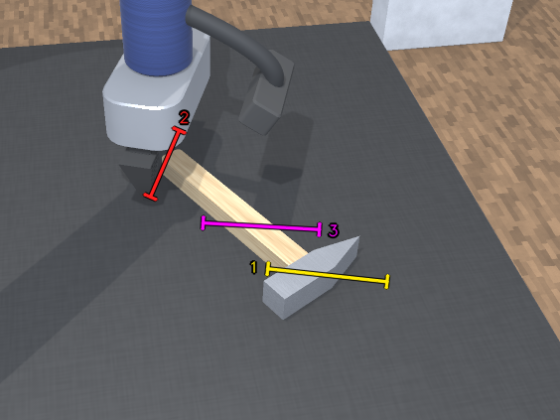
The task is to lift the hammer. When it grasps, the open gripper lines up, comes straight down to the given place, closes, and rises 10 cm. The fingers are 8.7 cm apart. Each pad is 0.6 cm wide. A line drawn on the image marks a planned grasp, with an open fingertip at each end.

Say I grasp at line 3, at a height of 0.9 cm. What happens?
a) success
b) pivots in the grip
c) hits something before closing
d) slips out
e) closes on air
b
